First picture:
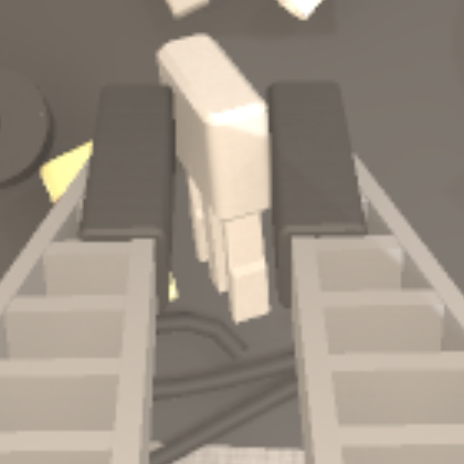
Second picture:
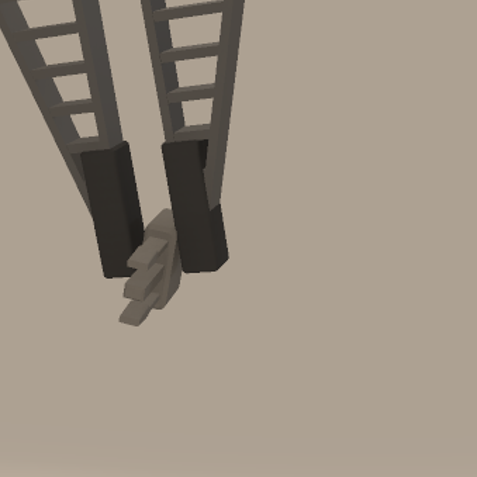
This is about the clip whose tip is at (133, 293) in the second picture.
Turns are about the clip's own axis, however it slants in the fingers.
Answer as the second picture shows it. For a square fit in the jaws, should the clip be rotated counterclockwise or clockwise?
Counterclockwise

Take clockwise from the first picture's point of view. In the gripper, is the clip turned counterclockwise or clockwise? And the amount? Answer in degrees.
19° counterclockwise
